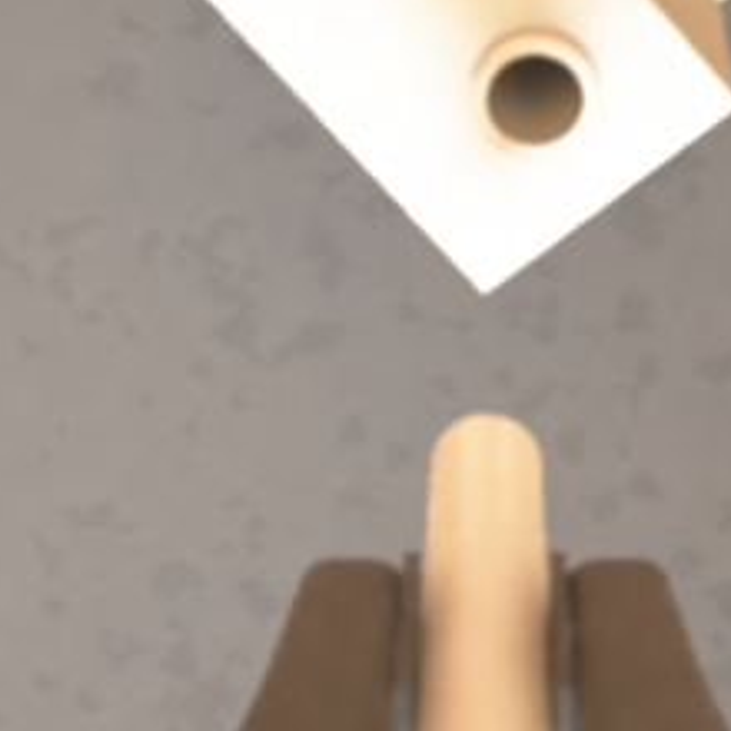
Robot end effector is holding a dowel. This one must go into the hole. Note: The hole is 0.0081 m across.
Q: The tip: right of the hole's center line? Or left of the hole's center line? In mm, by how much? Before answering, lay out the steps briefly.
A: Tip at (486, 465), hole at (535, 100)
Gap along the axis ≈ 33.0 mm
Pushed straight in, it lands at (492, 260)
Its miss has a component of 40.2 px left
Scale that way ≈ 12.33 px/mm
Offset = 40.2 / 12.33 = 3.3 mm
Answer: left, 3.3 mm

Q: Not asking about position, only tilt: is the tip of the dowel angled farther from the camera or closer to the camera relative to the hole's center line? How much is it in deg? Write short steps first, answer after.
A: If it were straight, the dowel would be seen about 31° from end-on
It's seen about 23° from end-on
Its tail end leans 31 - 23 = 8° closer to the camera, so its tip points farther from the camera
Answer: farther, 8°

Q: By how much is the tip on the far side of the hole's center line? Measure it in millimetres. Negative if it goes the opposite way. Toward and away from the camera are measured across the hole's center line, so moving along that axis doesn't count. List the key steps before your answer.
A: Tip at (486, 465), hole at (535, 100)
Gap along the axis ≈ 33.0 mm
Pushed straight in, it lands at (492, 260)
Its miss has a component of 160.7 px farther from the camera
Scale that way ≈ 11.29 px/mm
Offset = 160.7 / 11.29 = 14.2 mm
Answer: 14.2

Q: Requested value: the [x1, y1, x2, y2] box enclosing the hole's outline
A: [485, 53, 586, 147]

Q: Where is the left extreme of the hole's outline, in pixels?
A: (485, 99)

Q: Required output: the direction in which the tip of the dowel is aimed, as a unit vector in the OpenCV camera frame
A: [0.00, -0.37, 0.93]
